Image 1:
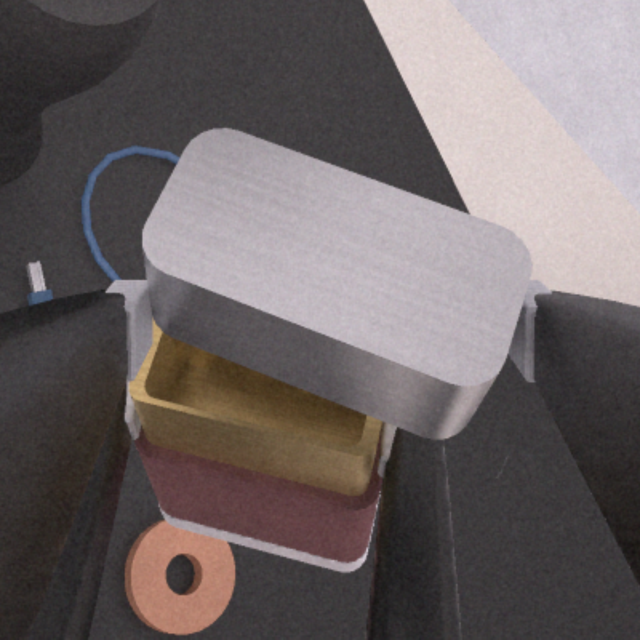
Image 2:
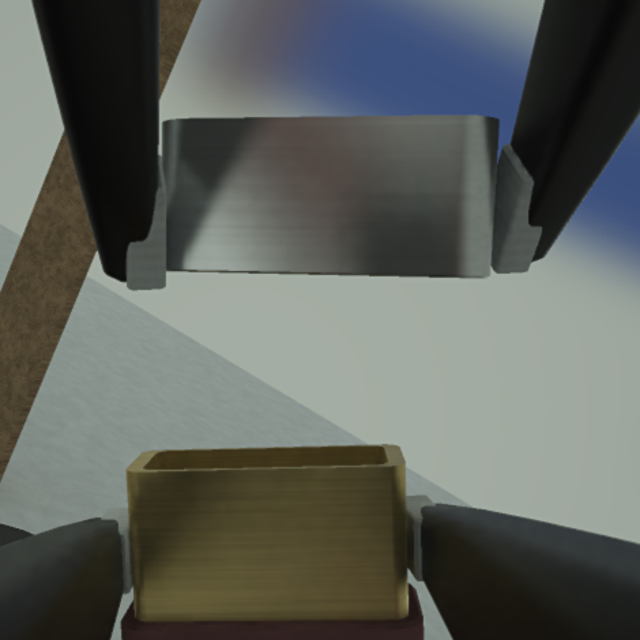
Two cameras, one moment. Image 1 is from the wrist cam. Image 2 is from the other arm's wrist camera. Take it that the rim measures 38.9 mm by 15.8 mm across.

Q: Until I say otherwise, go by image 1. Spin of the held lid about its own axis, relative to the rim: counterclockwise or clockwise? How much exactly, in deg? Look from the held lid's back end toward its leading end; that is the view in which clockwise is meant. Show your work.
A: Across its leading end, its midline runs from (171, 257) to (483, 377)
Matched to the rim, that would run from (164, 274) to (487, 359)
So it's rolled about 7° clockwise
=> clockwise, 7°
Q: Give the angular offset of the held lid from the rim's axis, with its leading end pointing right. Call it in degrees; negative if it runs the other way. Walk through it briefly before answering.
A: Leading end at (324, 316)
10 mm back along its center line: (330, 284)
If it were straight, that would be at (325, 283)
The difference has a component of 4.9 px right
At about 7.94 px/mm, that's 4.9 / 7.94 = 0.6 mm
Its back end leans asin(0.6 / 10) = 3° that way, so its leading end points left
=> -3
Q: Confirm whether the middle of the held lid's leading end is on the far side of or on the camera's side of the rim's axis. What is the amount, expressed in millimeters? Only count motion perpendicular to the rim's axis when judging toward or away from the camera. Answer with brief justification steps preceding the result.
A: Image 1: leading end at (324, 316), rim at (260, 379)
Image 2: leading end at (325, 274), rim at (266, 457)
Let g be the gap along the axis, d the offset away from image 1's camera, and s the offset to the right in image 1
s ≈ 9.3 mm
In image 1 it looks 7.5 mm out along the axis: 0.36 g + 0.93 d - 0.07 s = 7.5
In image 2 it looks 25.4 mm out along the axis: 0.98 g + 0.19 d + 0.04 s = 25.4
Solving: g = 25.8 mm, d = -1.2 mm
=> camera's side, 1.2 mm
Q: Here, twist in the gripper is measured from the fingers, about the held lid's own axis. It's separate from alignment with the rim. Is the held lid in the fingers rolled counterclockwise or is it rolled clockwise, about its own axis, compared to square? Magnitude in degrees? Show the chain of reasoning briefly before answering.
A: Across its leading end, its midline runs from (171, 257) to (483, 377)
Square in the fingers, that would run from (156, 311) to (489, 320)
So it's rolled about 21° clockwise
=> clockwise, 21°
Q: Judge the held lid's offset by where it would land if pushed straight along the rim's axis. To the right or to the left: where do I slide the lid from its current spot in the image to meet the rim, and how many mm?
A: To the left, 9.3 mm
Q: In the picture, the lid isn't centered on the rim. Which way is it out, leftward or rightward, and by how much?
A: Rightward, 9.3 mm
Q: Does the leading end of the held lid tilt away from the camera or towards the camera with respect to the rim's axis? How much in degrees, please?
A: away, 1°
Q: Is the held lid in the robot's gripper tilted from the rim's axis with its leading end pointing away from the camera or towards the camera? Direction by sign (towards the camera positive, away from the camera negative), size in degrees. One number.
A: -1
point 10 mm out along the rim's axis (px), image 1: (258, 354)
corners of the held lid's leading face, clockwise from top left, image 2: (150, 271), (192, 271), (485, 277), (492, 278)
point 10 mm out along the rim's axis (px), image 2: (263, 388)
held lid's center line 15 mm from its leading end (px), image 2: (329, 165)
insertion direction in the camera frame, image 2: [0.04, 0.99, 0.15]
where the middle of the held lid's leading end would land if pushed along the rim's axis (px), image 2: (330, 454)
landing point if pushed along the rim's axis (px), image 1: (320, 385)
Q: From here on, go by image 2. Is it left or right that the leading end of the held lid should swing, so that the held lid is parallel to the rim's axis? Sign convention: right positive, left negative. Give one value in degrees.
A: 4
